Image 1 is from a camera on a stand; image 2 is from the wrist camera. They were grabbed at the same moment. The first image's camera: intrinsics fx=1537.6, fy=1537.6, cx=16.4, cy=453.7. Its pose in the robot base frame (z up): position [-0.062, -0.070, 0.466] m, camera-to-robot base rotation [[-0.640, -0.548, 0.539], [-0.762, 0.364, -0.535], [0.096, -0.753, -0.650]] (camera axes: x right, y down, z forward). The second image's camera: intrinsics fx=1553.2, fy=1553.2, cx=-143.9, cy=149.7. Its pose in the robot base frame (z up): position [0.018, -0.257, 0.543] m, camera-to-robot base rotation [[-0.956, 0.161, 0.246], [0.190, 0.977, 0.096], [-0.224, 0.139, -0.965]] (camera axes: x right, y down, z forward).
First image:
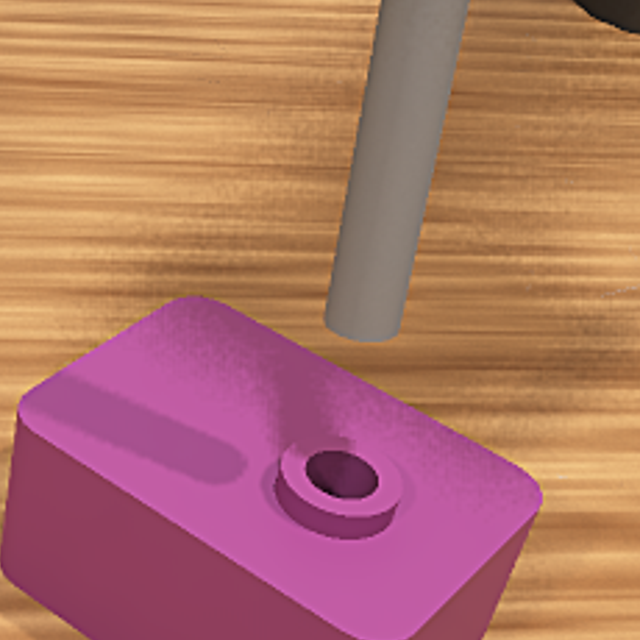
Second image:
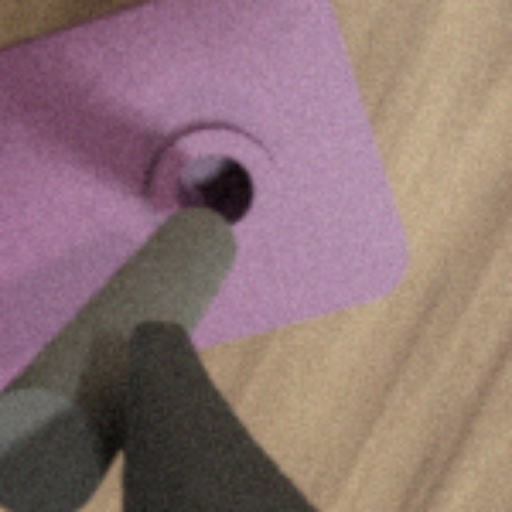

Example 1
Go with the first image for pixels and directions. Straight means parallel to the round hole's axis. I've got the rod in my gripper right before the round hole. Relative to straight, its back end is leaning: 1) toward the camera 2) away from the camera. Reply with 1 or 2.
2
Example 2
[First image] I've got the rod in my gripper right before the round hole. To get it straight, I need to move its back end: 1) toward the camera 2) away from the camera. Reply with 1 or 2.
1
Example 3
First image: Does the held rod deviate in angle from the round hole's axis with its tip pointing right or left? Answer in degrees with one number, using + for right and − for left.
5
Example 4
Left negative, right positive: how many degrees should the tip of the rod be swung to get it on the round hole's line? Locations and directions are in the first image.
-5°
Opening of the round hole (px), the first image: x=341, y=474
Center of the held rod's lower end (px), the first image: x=361, y=323
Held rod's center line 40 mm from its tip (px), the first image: x=420, y=25
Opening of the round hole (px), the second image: x=215, y=191
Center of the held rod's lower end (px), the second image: x=195, y=247
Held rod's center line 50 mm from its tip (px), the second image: x=120, y=345
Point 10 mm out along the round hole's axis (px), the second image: x=215, y=204
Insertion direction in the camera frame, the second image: [0.22, -0.14, 0.96]
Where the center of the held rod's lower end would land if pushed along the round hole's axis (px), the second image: x=198, y=210
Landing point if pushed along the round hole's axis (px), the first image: x=317, y=469
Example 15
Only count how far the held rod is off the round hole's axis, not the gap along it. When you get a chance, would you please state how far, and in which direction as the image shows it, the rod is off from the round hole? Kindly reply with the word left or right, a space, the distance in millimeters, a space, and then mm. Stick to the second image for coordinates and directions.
left 2.2 mm
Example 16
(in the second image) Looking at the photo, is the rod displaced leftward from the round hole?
Yes
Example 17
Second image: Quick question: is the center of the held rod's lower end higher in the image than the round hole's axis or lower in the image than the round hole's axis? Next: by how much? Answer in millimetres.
Lower, 2.7 mm
